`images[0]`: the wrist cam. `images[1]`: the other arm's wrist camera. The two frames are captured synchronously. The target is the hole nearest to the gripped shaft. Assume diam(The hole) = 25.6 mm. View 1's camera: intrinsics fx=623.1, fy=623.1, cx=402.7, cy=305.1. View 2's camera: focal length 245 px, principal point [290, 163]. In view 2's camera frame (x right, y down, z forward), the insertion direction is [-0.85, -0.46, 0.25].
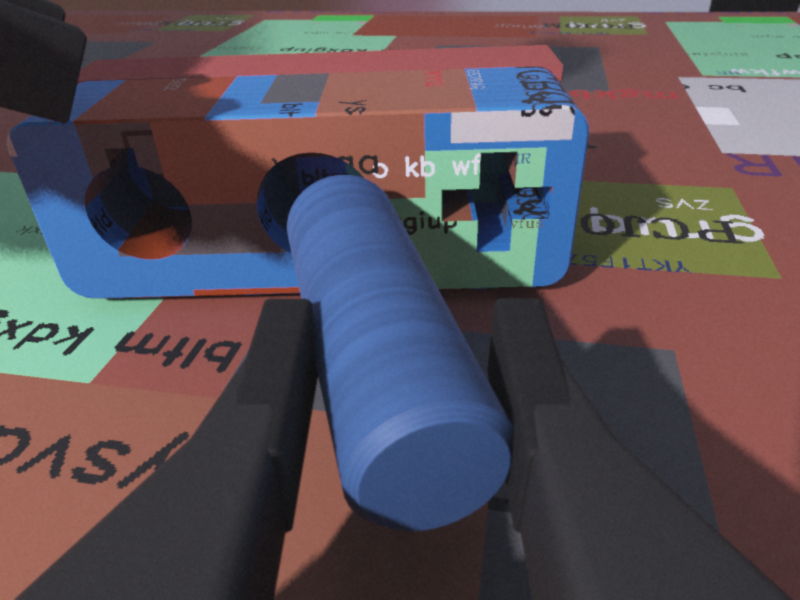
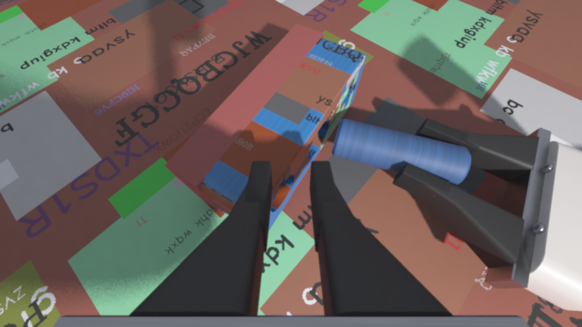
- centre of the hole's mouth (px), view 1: [316, 209]
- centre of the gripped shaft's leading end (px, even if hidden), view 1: [340, 222]
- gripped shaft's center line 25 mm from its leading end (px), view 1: [364, 287]
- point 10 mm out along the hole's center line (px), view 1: [310, 231]
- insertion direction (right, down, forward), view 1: [0.00, -0.58, 0.82]
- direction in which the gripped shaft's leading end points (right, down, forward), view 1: [-0.25, -0.56, 0.79]
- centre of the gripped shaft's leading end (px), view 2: [335, 136]
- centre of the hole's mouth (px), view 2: [319, 139]
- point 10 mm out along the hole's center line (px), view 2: [334, 146]
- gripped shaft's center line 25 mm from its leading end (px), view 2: [379, 147]
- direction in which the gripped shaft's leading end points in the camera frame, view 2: [-0.95, -0.26, 0.15]
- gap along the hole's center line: 7.4 mm
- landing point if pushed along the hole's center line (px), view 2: [324, 131]
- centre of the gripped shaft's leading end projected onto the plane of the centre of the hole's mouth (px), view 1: [343, 206]
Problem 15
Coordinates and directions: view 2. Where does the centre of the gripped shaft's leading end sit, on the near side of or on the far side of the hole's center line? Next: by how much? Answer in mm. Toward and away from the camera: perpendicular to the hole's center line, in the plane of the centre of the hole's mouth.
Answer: 2.5 mm to the far side
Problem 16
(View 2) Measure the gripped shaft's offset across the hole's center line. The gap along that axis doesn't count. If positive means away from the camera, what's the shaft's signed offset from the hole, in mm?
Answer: +2.5 mm
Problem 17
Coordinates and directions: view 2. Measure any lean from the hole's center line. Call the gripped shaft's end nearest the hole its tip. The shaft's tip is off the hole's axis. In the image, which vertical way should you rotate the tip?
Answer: Up
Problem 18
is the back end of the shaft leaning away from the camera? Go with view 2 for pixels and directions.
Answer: yes
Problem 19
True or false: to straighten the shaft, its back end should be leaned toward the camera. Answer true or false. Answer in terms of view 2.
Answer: true
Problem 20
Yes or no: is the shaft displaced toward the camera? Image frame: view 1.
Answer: Yes
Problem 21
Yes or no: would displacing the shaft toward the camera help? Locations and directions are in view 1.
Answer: No
